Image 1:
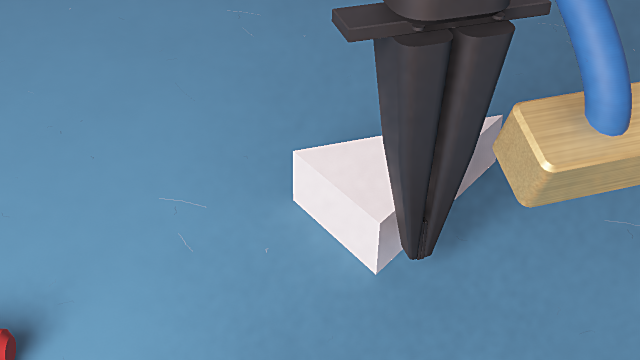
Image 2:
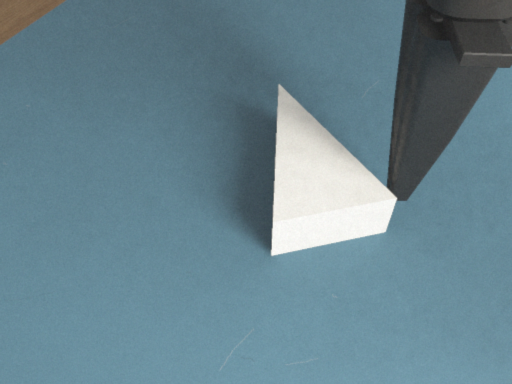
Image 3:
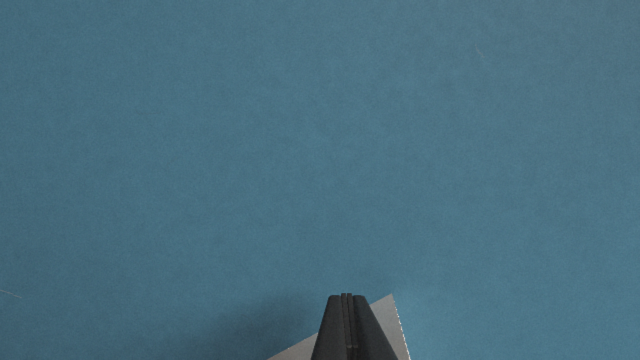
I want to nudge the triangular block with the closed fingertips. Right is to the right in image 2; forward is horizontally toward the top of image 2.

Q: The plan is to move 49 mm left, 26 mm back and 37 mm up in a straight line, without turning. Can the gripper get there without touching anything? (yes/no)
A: no
